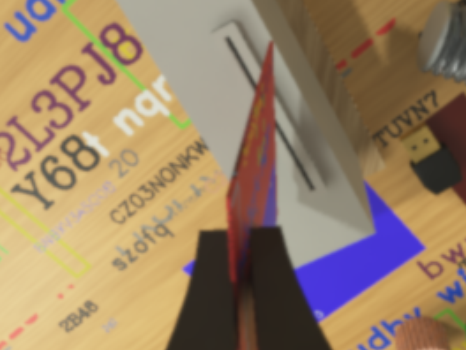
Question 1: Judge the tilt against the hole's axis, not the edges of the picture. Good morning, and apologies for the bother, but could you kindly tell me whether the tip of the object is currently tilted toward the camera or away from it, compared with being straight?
Toward
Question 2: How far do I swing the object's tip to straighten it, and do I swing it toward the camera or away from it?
2°, away from the camera
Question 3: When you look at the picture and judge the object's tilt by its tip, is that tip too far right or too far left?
The tip is too far right.
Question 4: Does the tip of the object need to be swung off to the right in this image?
No.
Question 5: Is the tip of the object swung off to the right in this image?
Yes.
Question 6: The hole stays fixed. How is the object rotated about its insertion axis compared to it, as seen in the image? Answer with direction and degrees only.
clockwise 27 degrees
